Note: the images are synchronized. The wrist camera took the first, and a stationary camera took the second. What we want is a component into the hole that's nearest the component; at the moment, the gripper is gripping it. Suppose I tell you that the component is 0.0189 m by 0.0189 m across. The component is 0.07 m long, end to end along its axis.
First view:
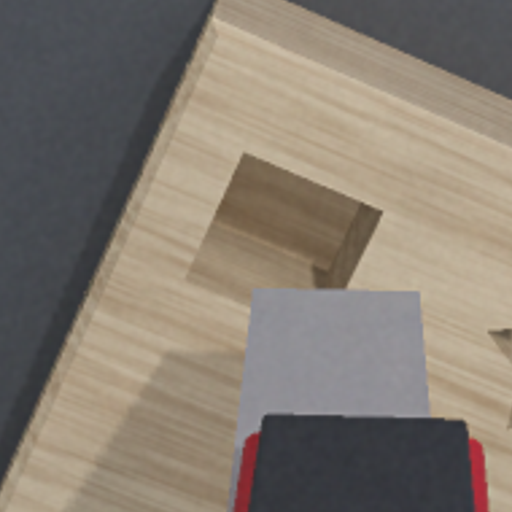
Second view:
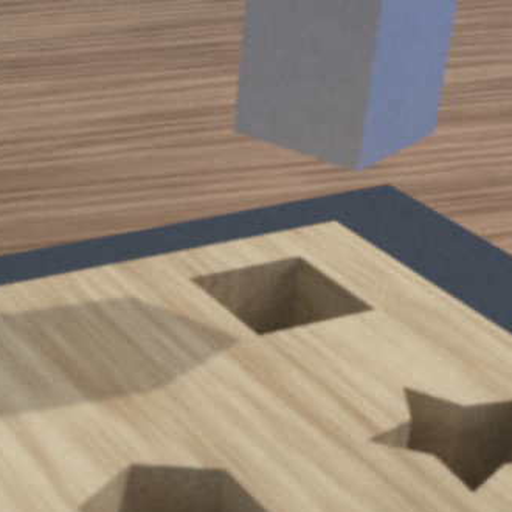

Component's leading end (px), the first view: (334, 364)
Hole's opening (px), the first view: (283, 246)
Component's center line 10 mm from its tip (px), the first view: (333, 406)
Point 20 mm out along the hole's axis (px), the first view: (273, 312)
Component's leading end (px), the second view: (334, 132)
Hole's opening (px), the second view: (280, 293)
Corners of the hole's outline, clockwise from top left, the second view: (188, 278), (299, 255), (376, 309), (258, 335)
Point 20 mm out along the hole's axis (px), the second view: (293, 164)
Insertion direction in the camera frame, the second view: [-0.01, 0.87, 0.50]
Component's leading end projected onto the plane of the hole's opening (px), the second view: (313, 316)
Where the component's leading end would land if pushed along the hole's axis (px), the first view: (341, 267)
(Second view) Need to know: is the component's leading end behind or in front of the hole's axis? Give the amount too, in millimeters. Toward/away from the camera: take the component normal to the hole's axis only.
6 mm in front
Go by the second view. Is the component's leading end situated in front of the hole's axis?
Yes
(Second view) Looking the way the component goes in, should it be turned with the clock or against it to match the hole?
With it
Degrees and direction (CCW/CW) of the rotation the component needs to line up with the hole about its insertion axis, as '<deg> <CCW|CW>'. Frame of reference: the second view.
23 CW
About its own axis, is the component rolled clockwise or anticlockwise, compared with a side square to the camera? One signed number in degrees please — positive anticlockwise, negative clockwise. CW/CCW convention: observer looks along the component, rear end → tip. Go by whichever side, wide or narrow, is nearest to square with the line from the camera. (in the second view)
-30
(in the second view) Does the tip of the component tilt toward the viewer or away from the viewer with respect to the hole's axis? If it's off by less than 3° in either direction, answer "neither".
neither
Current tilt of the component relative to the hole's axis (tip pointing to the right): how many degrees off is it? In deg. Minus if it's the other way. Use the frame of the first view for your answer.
-1
